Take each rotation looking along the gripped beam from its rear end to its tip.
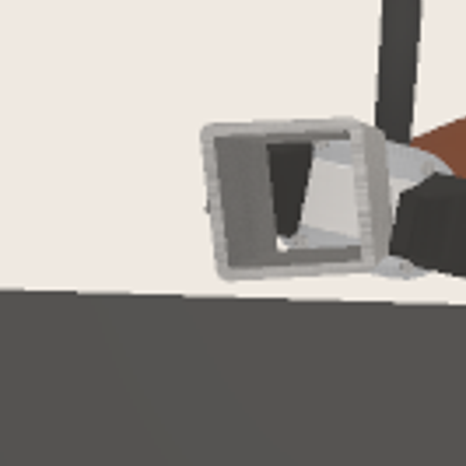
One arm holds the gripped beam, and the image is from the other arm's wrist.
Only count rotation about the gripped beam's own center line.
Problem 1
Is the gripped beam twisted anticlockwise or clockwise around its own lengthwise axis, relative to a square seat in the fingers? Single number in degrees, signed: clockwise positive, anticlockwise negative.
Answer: 16.8

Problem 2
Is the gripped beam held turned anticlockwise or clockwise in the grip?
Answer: Clockwise

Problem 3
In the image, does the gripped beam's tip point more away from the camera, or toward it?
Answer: Toward
